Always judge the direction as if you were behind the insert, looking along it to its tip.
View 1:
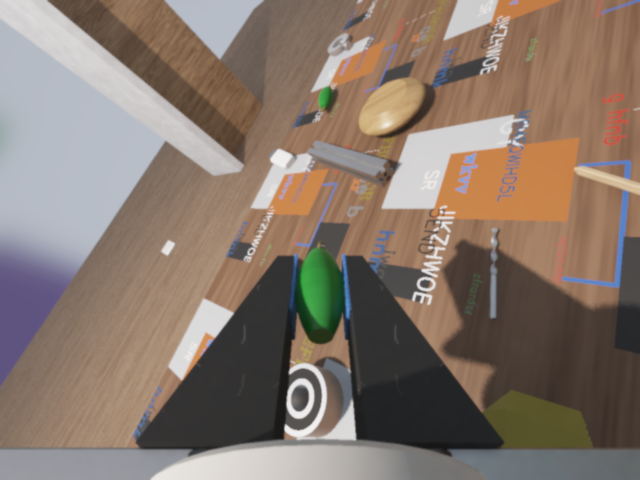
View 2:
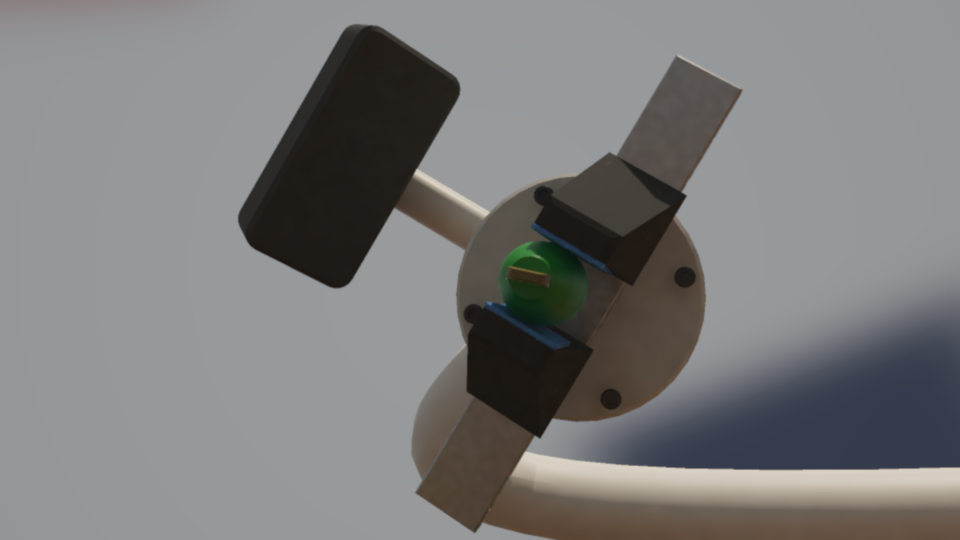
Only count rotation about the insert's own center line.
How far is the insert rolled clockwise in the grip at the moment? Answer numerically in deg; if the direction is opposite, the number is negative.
18
